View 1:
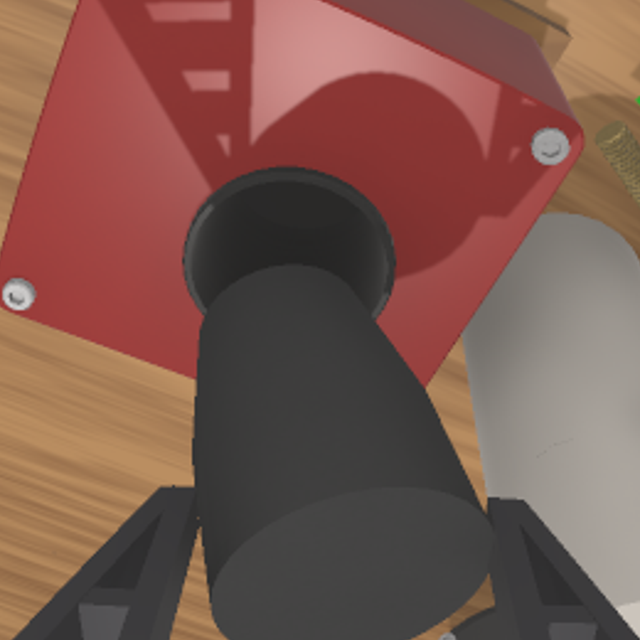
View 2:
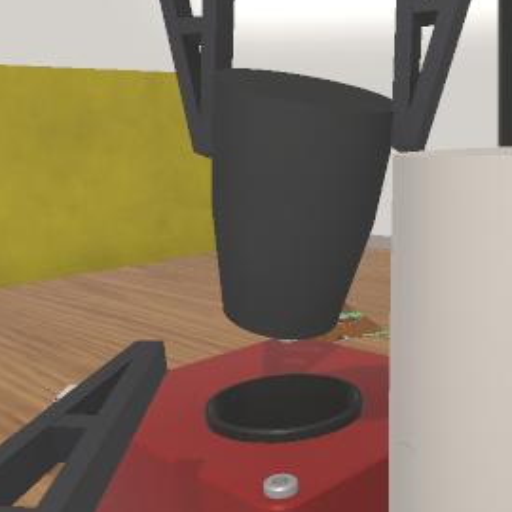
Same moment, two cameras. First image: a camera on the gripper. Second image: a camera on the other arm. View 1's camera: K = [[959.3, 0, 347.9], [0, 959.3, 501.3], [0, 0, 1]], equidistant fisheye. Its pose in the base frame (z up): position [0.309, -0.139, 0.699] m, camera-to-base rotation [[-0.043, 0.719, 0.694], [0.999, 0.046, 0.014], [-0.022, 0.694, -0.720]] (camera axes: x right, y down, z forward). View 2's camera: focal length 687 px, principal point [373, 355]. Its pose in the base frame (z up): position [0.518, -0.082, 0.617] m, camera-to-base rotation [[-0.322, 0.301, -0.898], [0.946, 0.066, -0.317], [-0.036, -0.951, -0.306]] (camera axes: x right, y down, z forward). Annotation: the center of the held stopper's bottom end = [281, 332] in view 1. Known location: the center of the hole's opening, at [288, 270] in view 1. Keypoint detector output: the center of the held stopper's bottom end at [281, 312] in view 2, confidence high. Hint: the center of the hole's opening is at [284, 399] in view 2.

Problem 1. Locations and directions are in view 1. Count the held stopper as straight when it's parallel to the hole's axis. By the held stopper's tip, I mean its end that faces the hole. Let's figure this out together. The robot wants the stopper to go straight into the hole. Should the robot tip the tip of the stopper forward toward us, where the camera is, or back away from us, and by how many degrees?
Back away from us, 5 degrees.

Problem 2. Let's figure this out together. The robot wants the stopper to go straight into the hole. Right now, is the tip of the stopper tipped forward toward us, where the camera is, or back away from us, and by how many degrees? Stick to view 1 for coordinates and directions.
Forward toward us, 5 degrees.

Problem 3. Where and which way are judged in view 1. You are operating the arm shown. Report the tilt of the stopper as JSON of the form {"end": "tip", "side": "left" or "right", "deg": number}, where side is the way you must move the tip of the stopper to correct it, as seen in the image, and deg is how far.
{"end": "tip", "side": "right", "deg": 16}
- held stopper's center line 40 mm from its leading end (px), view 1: [344, 545]
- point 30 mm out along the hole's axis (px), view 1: [272, 377]
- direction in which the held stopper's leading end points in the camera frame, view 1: [-0.23, -0.76, 0.61]
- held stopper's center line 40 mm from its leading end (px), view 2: [305, 122]
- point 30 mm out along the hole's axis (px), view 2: [273, 266]
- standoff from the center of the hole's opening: 19.8 mm
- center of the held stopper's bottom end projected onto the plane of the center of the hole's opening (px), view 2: [287, 397]
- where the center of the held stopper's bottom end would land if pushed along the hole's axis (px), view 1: [290, 265]
